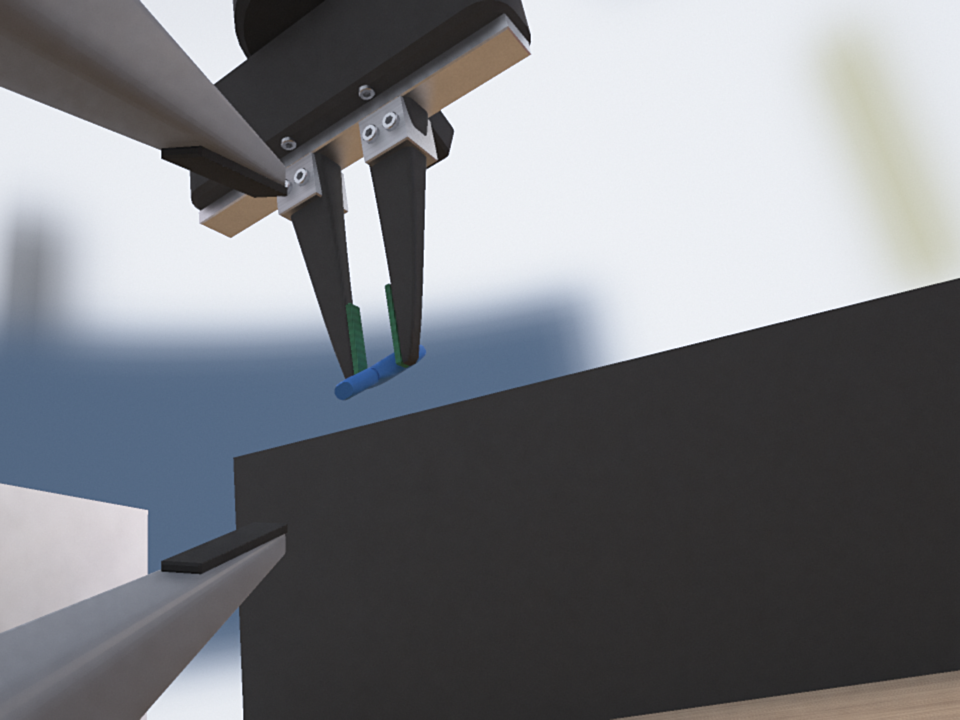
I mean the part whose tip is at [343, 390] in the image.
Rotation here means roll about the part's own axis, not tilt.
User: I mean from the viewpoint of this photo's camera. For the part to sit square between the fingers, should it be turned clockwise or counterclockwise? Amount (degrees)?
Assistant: 7 deg clockwise
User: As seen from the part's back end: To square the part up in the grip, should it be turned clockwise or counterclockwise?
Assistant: Counterclockwise
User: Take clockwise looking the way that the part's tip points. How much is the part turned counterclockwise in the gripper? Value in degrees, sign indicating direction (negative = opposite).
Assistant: -7
